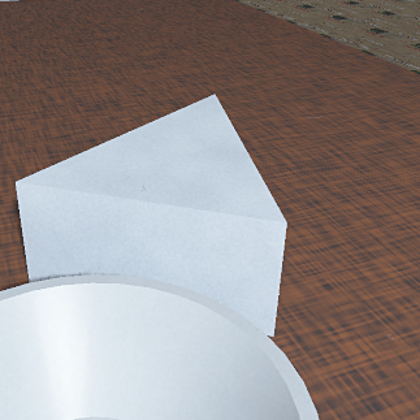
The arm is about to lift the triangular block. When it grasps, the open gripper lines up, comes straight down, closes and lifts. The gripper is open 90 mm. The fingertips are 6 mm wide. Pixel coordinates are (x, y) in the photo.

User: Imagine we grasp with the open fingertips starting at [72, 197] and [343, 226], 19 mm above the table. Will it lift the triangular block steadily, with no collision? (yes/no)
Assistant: yes
